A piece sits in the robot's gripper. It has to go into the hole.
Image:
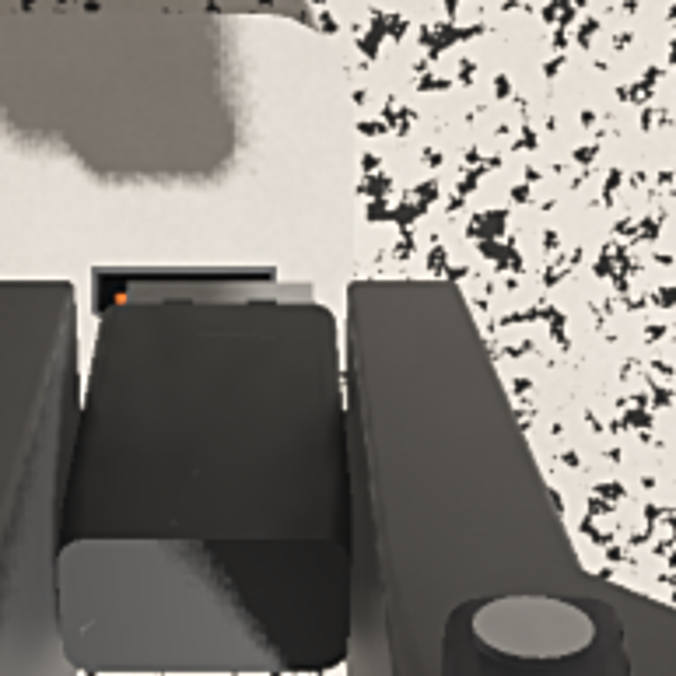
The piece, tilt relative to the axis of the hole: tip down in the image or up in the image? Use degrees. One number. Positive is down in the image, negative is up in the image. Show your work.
Tip at [221, 308]
30 mm back along its center line: [210, 503]
If it were straight, that would be at [209, 326]
The difference has a component of 180.7 px down in the image
At about 16.36 px/mm, that's 180.7 / 16.36 = 11.0 mm
Its rear end leans asin(11.0 / 30) = 22° that way, so its tip points up in the image
Answer: -22
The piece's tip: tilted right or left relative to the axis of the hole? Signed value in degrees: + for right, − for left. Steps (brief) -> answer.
Tip at [221, 308]
30 mm back along its center line: [210, 503]
If it were straight, that would be at [209, 326]
The difference has a component of 0.3 px left
At about 16.44 px/mm, that's 0.3 / 16.44 = 0.0 mm
Its rear end leans asin(0.0 / 30) = 0° that way
Answer: 0
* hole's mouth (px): [183, 302]
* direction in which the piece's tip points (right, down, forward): [-0.02, -0.48, 0.88]
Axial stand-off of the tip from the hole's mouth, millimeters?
Hard to tell from nearly end-on: roughly 5 to 21 mm. A side view would help.
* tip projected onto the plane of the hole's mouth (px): [225, 303]
